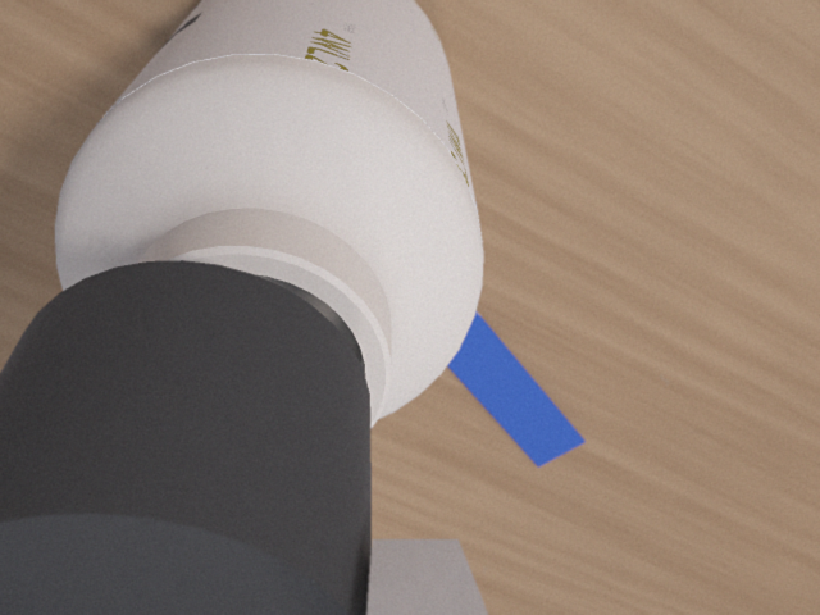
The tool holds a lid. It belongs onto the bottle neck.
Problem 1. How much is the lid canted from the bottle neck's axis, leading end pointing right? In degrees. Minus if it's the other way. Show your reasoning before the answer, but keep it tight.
Leading end at (195, 408)
20 mm back along its center line: (157, 559)
If it were straight, that would be at (150, 554)
The difference has a component of 7.9 px right
At about 11.67 px/mm, that's 7.9 / 11.67 = 0.7 mm
Its rear end leans asin(0.7 / 20) = 2° that way, so its leading end points left
So: -2
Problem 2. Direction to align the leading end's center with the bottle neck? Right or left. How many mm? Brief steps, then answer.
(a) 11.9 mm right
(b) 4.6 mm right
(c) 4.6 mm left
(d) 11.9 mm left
Leading end at (195, 408), bottle neck at (248, 375)
Gap along the axis ≈ 7.3 mm
Pushed straight on, it lands at (208, 368)
Its miss has a component of 40.2 px left
Scale that way ≈ 8.81 px/mm
Offset = 40.2 / 8.81 = 4.6 mm
So: b
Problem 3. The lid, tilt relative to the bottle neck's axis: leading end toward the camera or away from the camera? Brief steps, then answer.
If it were straight, the lid would be seen about 41° from end-on
It's seen about 42° from end-on
Its rear end leans 42 - 41 = 1° away from the camera, so its leading end points toward the camera
So: Toward
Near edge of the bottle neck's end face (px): (281, 260)
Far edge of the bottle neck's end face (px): (220, 472)
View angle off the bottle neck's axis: 38 degrees
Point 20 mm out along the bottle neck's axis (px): (218, 500)
